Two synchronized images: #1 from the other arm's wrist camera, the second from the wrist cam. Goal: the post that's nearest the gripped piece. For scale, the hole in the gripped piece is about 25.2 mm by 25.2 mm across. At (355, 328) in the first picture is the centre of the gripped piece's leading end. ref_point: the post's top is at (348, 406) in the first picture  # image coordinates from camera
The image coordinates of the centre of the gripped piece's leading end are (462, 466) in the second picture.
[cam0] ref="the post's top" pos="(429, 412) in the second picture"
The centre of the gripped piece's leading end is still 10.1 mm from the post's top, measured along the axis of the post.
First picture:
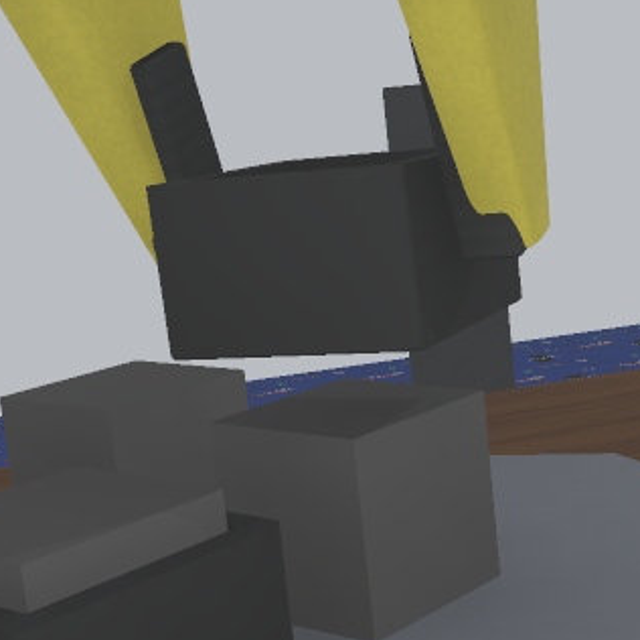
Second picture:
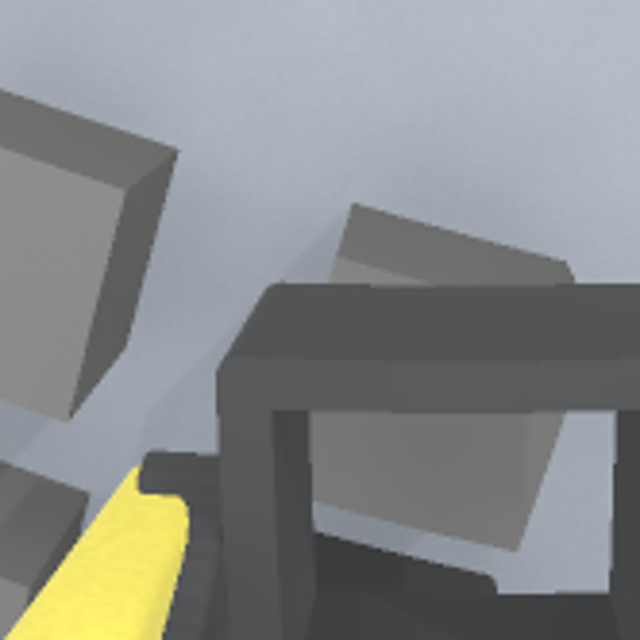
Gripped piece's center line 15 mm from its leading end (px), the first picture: (339, 205)
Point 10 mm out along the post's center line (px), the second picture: (428, 453)
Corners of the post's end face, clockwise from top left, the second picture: (335, 256), (595, 326), (517, 552), (267, 488)
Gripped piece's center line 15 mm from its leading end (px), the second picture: (462, 545)
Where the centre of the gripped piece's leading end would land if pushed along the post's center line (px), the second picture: (459, 423)
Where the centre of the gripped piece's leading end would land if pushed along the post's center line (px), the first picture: (363, 408)
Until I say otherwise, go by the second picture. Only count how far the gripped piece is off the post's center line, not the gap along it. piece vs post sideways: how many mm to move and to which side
2.8 mm, left
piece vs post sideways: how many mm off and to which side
2.8 mm, right
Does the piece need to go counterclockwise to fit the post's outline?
No
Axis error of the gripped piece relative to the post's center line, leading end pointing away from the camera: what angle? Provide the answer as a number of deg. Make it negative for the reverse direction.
0
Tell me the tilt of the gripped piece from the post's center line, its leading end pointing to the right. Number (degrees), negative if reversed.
+1
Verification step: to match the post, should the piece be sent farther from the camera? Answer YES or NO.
NO
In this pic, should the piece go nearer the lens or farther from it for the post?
Nearer
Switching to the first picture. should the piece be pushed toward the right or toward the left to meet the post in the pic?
toward the left
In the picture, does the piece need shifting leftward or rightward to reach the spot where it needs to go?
It needs shifting leftward.
